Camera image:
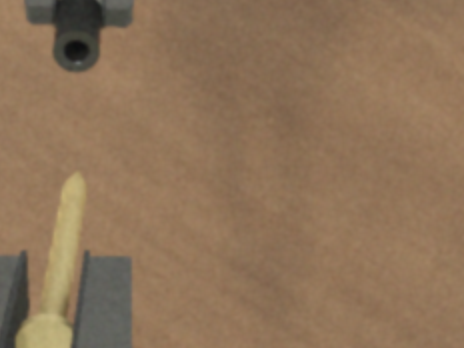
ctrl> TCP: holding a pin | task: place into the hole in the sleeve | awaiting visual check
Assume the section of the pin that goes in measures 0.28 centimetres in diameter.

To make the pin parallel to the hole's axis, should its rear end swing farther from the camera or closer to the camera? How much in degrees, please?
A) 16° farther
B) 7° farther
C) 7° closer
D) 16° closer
B
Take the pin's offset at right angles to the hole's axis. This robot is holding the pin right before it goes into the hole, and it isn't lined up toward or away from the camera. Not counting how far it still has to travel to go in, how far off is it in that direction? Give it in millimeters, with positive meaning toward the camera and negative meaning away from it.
-2 mm
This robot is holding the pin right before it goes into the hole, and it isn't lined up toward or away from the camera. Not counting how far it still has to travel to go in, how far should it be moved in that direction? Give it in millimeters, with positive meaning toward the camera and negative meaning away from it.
+2 mm
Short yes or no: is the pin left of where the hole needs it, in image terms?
No
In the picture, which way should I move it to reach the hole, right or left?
left
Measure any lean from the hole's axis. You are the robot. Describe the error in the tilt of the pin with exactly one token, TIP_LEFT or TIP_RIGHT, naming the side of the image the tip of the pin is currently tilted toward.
TIP_RIGHT
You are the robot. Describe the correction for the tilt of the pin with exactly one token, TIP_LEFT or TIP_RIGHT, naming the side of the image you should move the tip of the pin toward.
TIP_LEFT
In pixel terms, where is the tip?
[77, 172]
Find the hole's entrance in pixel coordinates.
[76, 52]
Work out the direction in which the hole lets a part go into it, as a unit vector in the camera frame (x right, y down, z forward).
[-0.02, -0.49, 0.87]
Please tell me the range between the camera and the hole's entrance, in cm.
16.1 cm
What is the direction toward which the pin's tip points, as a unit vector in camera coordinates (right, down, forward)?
[0.02, -0.38, 0.93]
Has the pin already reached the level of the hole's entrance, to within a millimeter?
No
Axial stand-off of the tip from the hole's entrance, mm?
27 mm
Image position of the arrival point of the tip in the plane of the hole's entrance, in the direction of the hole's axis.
[85, 62]
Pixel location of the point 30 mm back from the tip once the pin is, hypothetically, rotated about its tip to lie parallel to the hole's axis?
[66, 346]
